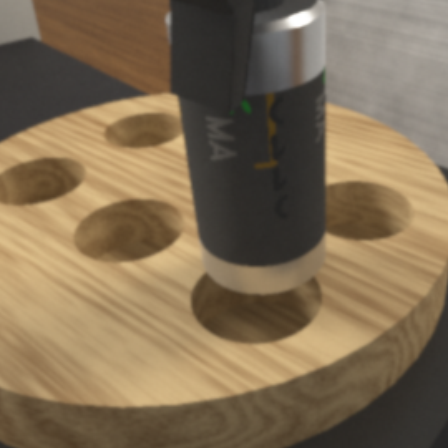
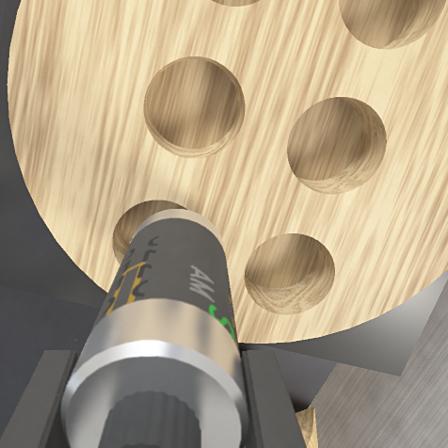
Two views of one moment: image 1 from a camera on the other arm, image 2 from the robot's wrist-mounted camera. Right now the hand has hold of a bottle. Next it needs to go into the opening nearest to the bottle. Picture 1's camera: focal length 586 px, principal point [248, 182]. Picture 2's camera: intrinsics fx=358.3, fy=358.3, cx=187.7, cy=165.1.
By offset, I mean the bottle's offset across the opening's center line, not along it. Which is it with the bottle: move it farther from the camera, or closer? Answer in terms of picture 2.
Move it farther from the camera, 2 mm.
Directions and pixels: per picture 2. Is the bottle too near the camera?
Yes
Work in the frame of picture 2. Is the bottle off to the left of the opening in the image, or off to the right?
It's off to the right.
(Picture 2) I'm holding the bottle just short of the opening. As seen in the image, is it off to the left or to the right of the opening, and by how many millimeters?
To the right, 10 mm
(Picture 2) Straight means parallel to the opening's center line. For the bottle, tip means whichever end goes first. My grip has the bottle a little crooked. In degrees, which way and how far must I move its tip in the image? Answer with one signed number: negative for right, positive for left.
2°
